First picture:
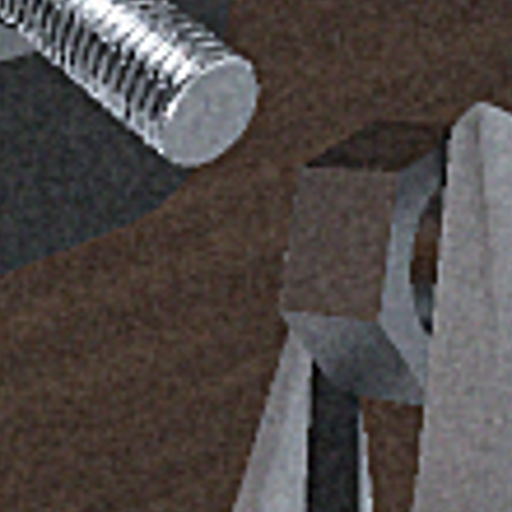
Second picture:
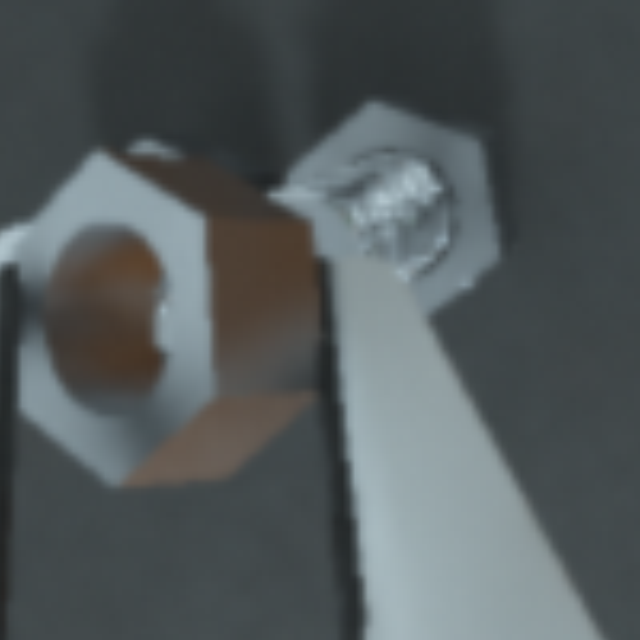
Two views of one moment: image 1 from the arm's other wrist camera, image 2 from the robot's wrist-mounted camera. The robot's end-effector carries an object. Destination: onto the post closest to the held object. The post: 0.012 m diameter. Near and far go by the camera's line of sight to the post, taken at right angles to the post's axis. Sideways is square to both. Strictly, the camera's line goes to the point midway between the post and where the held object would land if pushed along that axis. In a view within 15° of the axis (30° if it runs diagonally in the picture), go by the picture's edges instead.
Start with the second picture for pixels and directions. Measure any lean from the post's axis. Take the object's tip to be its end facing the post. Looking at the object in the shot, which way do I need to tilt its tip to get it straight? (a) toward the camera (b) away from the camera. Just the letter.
b
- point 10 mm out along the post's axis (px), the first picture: (280, 168)

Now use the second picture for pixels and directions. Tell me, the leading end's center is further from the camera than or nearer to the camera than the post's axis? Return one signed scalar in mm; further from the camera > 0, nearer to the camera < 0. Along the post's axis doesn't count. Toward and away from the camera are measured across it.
-1
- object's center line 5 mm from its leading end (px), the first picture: (401, 256)
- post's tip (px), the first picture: (213, 114)
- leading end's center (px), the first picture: (353, 251)
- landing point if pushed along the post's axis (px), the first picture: (202, 127)
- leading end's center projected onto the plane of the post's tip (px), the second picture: (310, 272)
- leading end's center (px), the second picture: (219, 317)
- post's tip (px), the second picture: (294, 261)
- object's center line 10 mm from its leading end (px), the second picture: (107, 318)

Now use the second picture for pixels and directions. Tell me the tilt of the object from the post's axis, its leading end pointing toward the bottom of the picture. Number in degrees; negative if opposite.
18

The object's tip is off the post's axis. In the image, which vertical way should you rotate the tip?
Up
